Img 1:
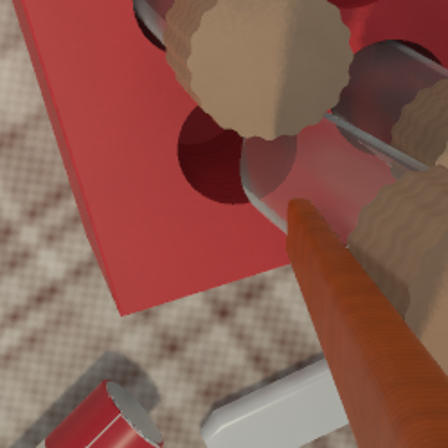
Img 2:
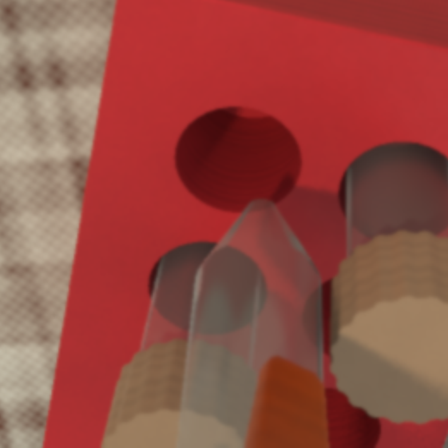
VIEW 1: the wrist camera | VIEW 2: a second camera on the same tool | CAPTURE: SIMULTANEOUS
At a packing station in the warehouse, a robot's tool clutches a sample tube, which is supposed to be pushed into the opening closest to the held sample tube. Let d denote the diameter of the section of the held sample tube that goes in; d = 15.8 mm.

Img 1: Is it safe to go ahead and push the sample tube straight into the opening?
No. Tilt the sample tube's rear end 3.2° left and 4.2° down in the image, pivoting on its tip. Shift the sample tube 4.5 mm down in the image. Then guide it straight in.
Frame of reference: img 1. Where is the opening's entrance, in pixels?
(237, 146)
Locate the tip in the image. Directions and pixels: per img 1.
(256, 136)
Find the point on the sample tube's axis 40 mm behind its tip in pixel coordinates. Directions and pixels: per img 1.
(400, 235)
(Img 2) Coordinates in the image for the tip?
(261, 210)
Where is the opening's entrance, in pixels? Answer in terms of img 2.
(238, 161)
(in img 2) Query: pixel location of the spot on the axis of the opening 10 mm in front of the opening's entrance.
(231, 203)
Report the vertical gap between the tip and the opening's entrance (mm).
8.2 mm
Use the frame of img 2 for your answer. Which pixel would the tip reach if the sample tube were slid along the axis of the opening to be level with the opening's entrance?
(265, 175)
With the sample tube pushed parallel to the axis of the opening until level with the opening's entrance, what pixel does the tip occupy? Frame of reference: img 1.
(238, 117)
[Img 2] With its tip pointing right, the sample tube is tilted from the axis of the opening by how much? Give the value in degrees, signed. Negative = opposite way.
-2.6
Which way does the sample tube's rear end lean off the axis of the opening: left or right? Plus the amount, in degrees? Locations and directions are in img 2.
right, 2.6°
